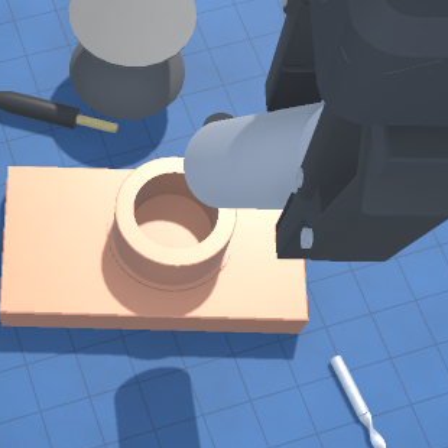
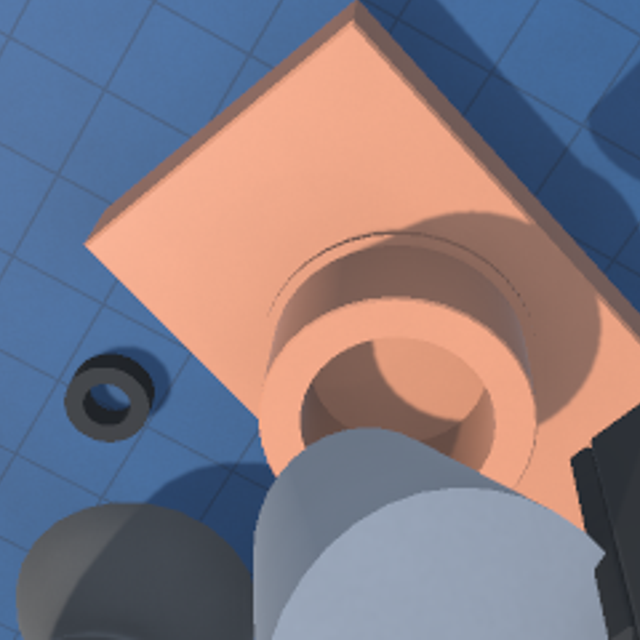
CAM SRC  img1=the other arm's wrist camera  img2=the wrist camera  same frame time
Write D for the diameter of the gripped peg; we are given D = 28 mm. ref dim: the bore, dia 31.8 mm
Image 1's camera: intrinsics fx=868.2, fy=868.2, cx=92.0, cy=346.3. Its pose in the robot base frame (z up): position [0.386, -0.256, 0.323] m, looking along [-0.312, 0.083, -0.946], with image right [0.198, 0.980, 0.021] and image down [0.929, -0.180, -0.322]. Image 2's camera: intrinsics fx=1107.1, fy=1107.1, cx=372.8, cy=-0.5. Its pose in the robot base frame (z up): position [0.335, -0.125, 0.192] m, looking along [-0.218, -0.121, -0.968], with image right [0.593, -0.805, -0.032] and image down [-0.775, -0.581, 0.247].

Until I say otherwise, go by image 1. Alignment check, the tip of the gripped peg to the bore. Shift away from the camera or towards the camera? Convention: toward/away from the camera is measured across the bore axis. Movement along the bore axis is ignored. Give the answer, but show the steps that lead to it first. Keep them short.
Image 1: tip at (222, 164), bore at (176, 209)
Image 2: tip at (366, 548), bore at (397, 424)
Let g be the gap along the axis, d the offset away from image 1's camera, and s the offset to the right in image 1
s ≈ 11.5 mm
In image 1 it looks 17.4 mm out along the axis: 0.48 g + 0.88 d - 0.03 s = 17.4
In image 2 it looks -3.6 mm across the axis (right is positive): -0.89 d - 0.45 s = -3.6
Solving: g = 40.2 mm, d = -1.8 mm
Final answer: away
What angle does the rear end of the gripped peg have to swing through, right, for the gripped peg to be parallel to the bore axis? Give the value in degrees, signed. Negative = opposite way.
-25
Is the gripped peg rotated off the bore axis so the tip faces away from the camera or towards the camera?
away
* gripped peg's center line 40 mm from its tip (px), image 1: (287, 159)
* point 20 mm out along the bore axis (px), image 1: (182, 182)
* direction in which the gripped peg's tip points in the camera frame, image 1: [-0.32, -0.16, 0.93]
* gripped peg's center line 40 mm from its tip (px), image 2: (410, 621)
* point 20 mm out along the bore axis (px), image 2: (395, 510)
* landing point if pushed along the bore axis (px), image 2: (376, 363)
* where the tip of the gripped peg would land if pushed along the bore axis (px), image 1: (204, 222)
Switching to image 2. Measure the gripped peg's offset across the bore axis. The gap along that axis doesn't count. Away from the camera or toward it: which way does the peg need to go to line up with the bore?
away
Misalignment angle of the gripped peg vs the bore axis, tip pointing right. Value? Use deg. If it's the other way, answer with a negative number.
-7
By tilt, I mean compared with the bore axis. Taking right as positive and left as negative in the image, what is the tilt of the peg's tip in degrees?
-7°
